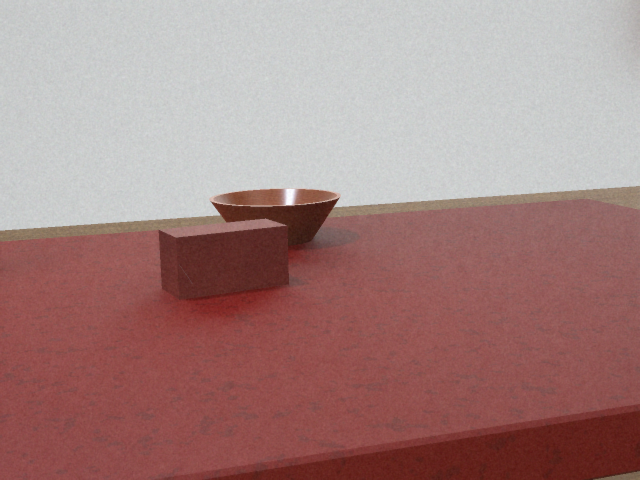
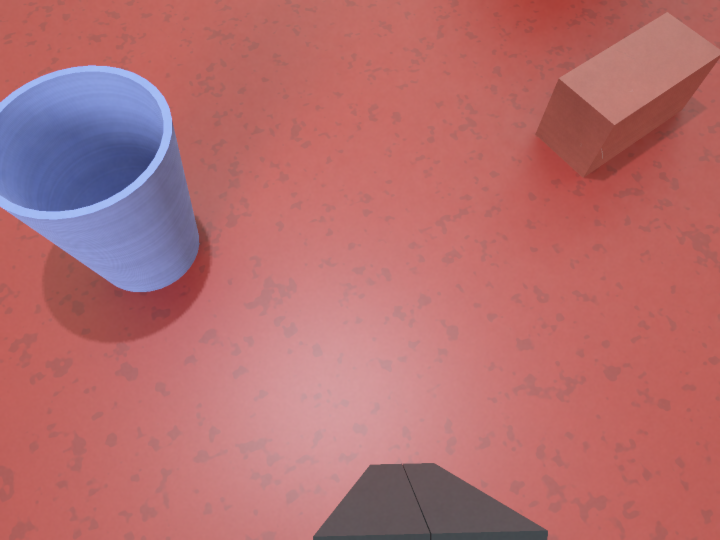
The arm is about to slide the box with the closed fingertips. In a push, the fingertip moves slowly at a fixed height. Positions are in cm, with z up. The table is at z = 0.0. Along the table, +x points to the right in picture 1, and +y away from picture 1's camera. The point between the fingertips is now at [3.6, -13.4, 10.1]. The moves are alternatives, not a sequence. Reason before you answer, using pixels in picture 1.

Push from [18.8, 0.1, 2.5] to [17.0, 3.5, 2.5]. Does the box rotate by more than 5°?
Center of mass: [224, 257]
Path: [216, 262] to [194, 252]
Looking along the push, its line passes 1.9 cm left of the center of mass.
Pushing on the left turns it clockwise.
Answer: Yes

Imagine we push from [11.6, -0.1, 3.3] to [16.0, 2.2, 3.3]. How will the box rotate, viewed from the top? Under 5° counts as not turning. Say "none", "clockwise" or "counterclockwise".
Center of mass: [224, 257]
Path: [97, 252] to [176, 244]
Looking along the push, its line passes 0.4 cm right of the center of mass.
That leaves almost no lever to turn it.
Answer: none

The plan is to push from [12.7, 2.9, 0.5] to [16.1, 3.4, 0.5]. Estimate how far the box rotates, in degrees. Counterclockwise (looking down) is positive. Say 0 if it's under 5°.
Center of mass: [224, 257]
Path: [129, 285] to [182, 283]
Looking along the push, its line passes 0.4 cm right of the center of mass.
That leaves almost no lever to turn it.
Answer: 0

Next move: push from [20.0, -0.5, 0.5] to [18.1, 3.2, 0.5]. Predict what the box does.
Center of mass: [224, 257]
Path: [237, 295] to [212, 282]
Looking along the push, its line passes 1.1 cm left of the center of mass.
Pushing on the left turns it clockwise.
Answer: It slides, and turns clockwise by about 25° (seen from above).

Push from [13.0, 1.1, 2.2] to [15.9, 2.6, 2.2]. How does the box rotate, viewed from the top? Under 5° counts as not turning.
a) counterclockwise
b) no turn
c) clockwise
Center of mass: [224, 257]
Path: [125, 266] to [176, 260]
The line of the push goes through the center of mass.
That leaves almost no lever to turn it.
Answer: b
